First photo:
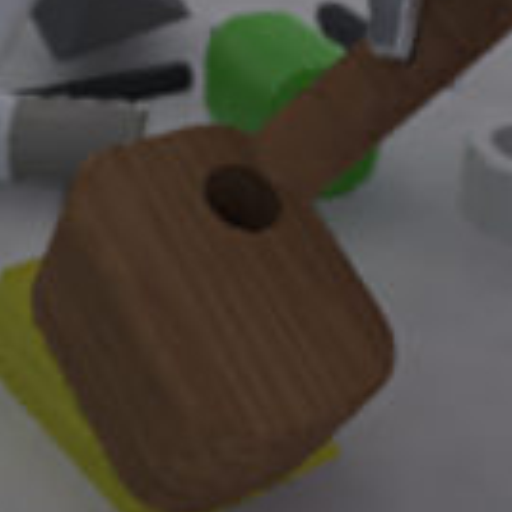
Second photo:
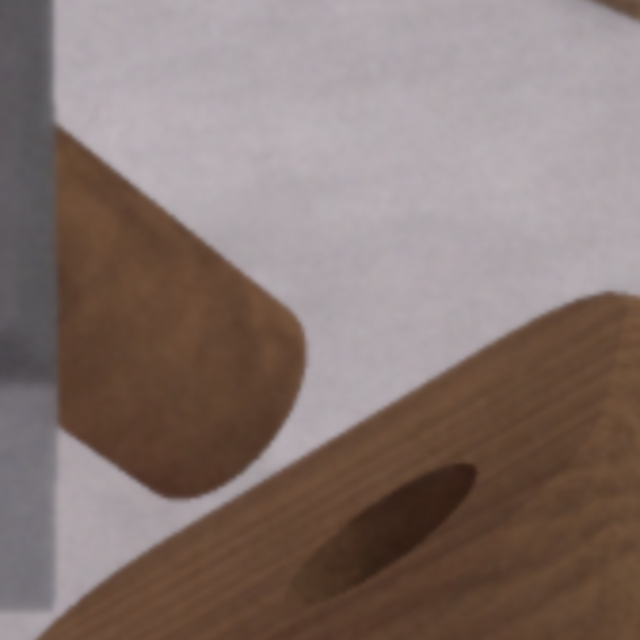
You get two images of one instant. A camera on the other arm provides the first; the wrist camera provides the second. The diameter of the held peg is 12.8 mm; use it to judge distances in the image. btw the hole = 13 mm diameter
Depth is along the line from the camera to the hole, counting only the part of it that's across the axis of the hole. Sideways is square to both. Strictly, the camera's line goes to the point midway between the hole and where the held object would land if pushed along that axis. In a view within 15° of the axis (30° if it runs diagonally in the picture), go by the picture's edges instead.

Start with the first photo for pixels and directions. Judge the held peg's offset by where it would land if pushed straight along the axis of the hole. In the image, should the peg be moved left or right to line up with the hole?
Left

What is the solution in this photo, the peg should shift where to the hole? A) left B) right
A

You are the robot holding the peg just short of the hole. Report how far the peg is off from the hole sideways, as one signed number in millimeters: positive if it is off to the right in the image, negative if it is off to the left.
+2.7 mm

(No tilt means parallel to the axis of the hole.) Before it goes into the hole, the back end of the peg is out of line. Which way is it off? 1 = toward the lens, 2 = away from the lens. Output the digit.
2

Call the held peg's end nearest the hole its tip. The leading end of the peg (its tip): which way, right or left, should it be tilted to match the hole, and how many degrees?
Right, 17°

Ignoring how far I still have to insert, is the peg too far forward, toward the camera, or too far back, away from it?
It's too far forward.

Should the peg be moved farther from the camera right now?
Yes
